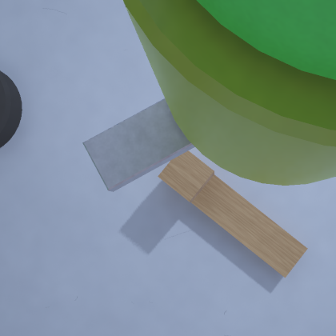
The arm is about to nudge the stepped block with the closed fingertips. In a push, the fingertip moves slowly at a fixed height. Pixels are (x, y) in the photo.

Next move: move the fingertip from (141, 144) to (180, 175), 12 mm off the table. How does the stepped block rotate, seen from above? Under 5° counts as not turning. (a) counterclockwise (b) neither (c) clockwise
b
